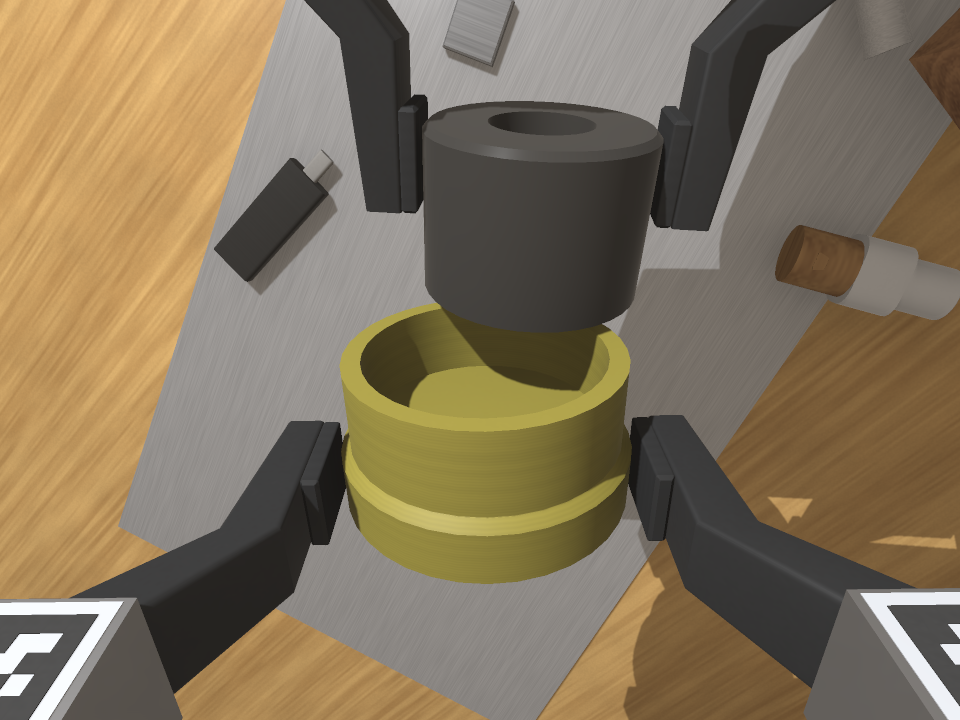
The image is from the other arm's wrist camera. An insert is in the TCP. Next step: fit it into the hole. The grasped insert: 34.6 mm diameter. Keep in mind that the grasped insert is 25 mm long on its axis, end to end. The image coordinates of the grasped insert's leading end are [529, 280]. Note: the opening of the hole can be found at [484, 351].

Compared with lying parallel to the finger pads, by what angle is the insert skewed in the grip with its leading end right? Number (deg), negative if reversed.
0
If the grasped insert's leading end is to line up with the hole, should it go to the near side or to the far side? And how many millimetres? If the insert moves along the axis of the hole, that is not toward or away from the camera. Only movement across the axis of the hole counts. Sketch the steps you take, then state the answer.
Leading end at [529, 280], hole at [484, 351]
Gap along the axis ≈ 3.6 mm
Pushed straight in, it lands at [528, 300]
Its miss has a component of 50.5 px to the far side
Scale that way ≈ 2.64 px/mm
Offset = 50.5 / 2.64 = 19.1 mm
Answer: near side, 19.1 mm
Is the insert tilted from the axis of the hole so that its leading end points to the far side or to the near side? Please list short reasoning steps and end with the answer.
If it were straight, the insert would be seen about 70° from end-on
It's seen about 65° from end-on
Its back end leans 70 - 65 = 5° to the near side, so its leading end points to the far side
Answer: far side
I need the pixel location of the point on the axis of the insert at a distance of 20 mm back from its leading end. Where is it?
[539, 157]
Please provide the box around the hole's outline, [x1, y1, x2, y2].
[360, 304, 609, 417]
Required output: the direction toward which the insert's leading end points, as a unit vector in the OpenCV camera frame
[-0.03, 0.84, 0.55]
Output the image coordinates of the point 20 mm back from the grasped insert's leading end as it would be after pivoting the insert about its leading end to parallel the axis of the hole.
[531, 154]
